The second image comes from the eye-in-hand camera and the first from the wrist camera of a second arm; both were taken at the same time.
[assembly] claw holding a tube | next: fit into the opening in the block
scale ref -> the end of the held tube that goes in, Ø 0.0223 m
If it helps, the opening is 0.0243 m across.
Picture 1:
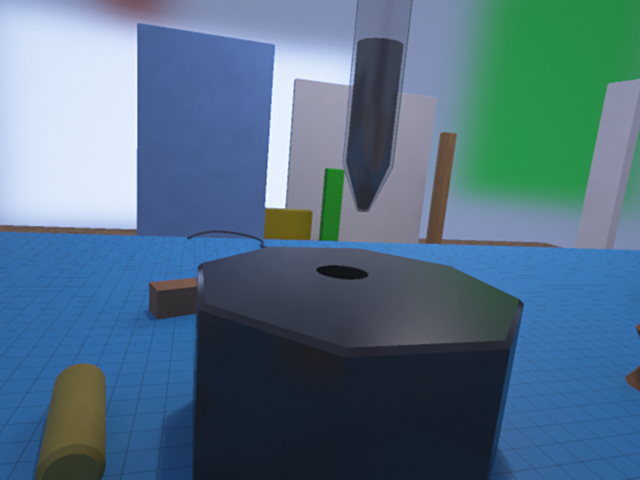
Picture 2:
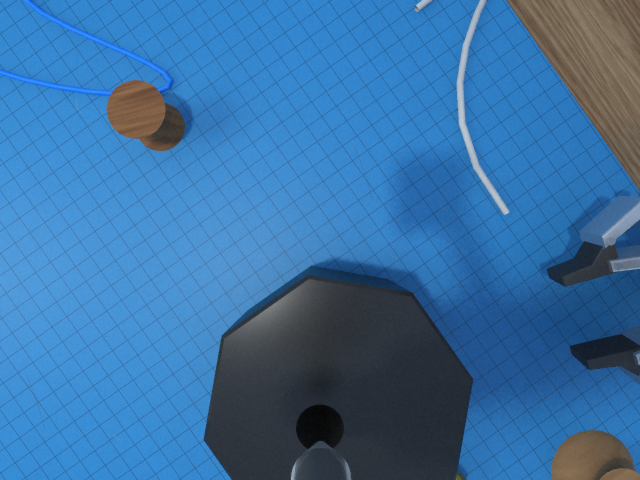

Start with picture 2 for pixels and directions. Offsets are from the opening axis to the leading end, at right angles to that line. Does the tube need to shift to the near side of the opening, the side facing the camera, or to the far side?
far
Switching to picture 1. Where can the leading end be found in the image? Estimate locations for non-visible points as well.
[362, 211]
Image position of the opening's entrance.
[342, 272]
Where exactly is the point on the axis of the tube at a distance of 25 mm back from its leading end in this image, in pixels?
[368, 153]
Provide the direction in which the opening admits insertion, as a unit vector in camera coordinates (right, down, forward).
[-0.08, 0.98, 0.19]
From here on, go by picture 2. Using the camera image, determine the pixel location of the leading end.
[320, 447]
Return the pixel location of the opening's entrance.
[319, 428]
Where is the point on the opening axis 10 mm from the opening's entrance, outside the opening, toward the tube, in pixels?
[320, 439]
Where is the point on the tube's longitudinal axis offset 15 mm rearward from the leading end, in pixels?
[320, 469]
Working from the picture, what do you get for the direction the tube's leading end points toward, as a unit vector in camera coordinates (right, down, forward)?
[0.00, 0.00, 1.00]
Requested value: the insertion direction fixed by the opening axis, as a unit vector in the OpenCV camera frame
[0.00, 0.00, 1.00]
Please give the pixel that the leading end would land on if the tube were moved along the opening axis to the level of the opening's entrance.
[320, 415]
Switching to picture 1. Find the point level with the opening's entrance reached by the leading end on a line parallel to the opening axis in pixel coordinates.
[356, 274]
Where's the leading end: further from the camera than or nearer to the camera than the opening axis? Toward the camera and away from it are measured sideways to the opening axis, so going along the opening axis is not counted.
nearer
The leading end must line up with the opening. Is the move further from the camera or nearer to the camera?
further
